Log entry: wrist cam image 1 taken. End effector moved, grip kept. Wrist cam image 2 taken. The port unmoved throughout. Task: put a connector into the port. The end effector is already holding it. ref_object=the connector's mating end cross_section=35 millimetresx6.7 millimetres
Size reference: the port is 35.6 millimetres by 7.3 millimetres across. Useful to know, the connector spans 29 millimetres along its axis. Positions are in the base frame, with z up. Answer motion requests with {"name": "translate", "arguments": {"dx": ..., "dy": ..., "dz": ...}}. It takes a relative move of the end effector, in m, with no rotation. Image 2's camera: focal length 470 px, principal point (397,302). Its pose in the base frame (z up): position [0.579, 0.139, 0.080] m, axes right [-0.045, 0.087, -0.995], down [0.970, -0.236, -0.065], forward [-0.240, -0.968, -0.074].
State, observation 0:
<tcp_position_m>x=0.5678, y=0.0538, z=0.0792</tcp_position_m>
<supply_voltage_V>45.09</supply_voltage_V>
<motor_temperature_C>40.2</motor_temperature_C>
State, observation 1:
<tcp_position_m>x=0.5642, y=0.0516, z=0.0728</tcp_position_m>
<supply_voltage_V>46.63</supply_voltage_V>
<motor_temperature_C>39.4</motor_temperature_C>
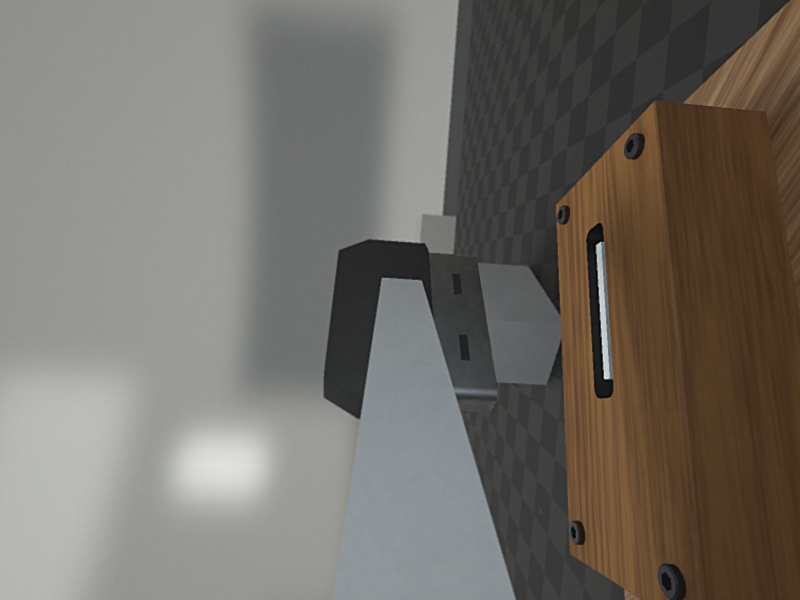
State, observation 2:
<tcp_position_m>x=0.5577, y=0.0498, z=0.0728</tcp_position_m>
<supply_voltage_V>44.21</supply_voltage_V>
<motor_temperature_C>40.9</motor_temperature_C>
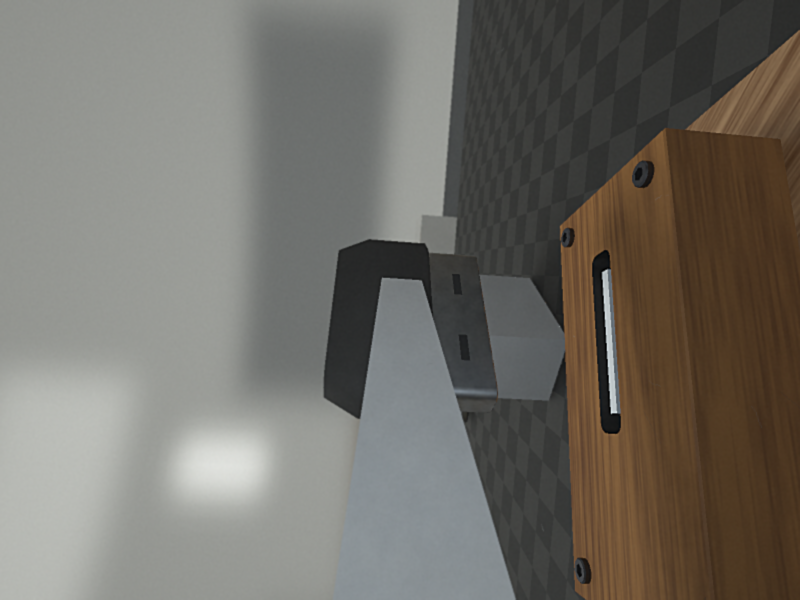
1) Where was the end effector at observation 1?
x=0.5642, y=0.0516, z=0.0728
